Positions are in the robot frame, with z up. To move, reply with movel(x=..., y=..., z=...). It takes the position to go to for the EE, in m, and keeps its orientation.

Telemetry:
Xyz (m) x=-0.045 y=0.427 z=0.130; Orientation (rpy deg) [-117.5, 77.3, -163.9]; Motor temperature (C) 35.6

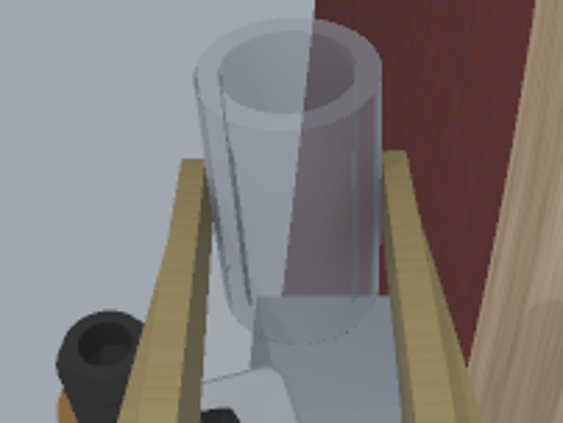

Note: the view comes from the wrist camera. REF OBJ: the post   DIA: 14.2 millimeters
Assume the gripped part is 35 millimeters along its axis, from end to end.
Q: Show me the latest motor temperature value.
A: 35.6 C
